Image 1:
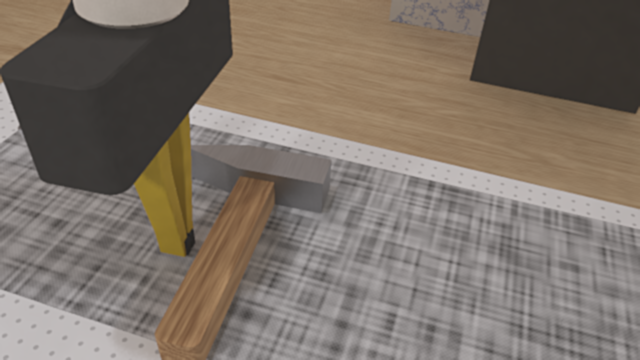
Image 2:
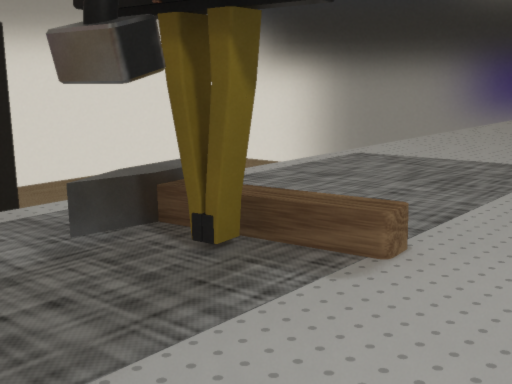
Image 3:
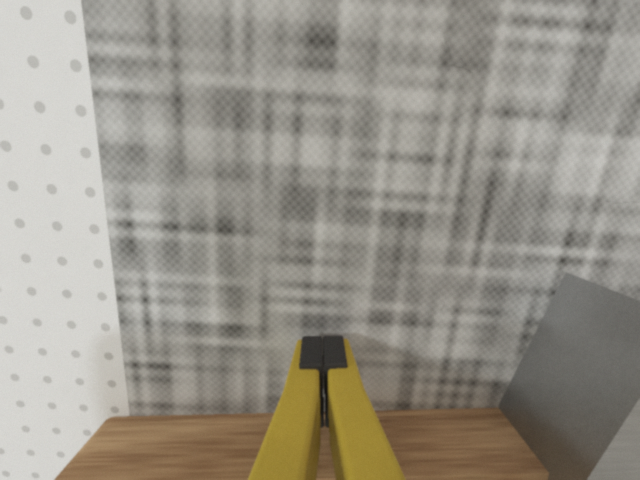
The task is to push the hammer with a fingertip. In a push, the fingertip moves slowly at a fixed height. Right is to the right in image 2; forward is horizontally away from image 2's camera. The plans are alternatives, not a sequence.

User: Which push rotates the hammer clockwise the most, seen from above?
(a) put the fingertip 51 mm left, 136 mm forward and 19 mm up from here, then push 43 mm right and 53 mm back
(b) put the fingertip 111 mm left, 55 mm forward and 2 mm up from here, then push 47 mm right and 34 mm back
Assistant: (a)
